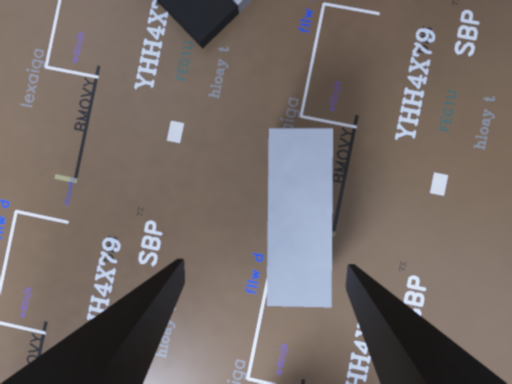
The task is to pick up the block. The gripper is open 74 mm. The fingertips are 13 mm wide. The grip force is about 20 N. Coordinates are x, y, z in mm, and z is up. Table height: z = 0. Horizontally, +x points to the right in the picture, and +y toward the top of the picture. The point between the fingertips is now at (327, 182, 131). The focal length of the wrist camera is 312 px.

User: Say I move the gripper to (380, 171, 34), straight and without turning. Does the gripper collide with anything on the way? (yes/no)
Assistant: yes
